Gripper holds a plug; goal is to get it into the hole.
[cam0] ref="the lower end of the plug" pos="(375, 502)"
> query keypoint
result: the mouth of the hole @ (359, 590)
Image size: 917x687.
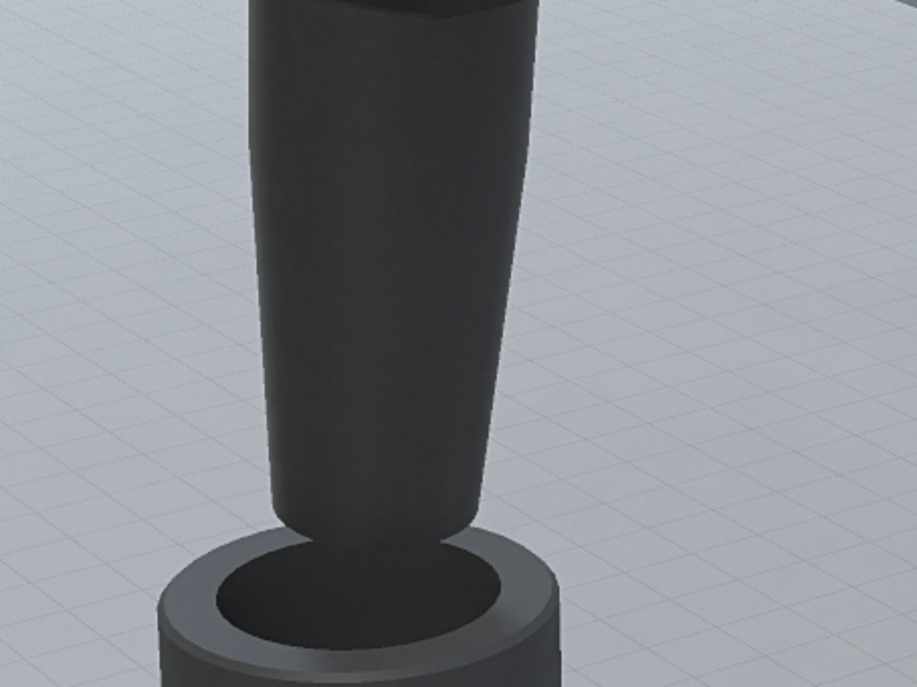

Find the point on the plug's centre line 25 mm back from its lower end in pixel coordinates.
(391, 72)
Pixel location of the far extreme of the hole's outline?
(357, 535)
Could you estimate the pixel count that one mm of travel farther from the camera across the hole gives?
7.4
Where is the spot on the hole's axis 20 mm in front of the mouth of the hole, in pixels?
(346, 242)
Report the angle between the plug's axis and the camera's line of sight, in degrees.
63°
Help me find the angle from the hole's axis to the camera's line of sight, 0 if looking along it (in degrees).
66°
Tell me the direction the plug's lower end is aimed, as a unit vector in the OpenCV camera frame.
[-0.08, 0.93, 0.35]
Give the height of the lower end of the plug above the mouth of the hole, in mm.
5 mm
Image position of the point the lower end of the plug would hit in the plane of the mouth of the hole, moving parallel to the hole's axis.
(378, 582)
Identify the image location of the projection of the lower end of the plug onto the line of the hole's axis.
(356, 510)
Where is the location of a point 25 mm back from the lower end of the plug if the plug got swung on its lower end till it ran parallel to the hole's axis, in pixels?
(360, 61)
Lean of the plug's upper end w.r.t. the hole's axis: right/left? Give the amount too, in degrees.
Right, 4°
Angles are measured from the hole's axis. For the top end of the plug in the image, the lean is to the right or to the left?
right
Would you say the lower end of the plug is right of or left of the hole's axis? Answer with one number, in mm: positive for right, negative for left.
1
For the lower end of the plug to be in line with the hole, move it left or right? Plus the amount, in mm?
Left, 1 mm
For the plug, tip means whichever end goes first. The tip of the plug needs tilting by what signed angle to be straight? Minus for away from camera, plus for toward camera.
+4°
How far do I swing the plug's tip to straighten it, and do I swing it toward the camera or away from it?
4°, toward the camera
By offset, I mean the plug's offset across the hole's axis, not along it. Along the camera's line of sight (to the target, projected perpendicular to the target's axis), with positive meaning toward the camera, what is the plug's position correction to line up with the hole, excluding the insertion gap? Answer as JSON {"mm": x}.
{"mm": 1}
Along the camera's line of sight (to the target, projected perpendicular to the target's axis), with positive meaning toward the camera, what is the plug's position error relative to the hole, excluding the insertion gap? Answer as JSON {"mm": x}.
{"mm": -1}
